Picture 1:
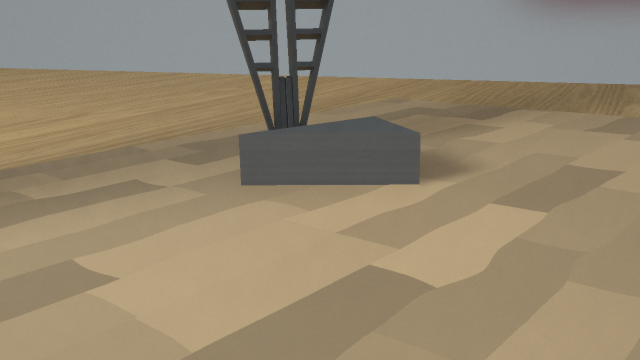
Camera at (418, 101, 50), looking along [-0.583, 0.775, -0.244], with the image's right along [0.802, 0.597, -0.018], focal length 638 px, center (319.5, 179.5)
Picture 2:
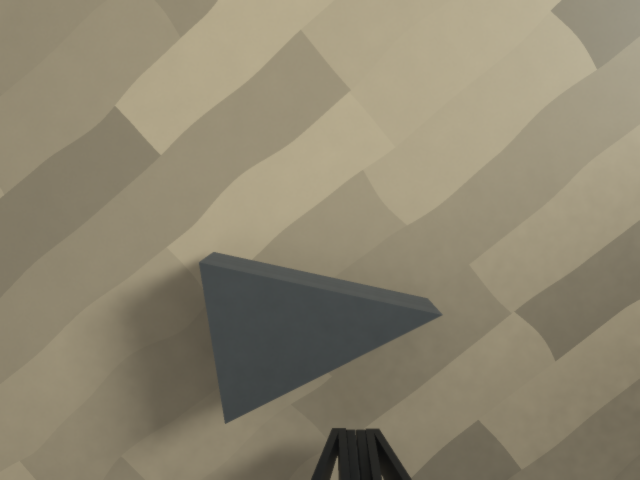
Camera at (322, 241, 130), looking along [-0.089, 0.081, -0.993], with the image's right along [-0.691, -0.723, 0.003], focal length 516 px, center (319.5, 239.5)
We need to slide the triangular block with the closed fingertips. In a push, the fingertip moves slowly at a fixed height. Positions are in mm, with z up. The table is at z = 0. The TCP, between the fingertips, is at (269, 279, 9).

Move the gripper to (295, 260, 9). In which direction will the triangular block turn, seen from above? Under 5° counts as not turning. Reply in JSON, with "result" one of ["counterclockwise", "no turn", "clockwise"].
{"result": "counterclockwise"}
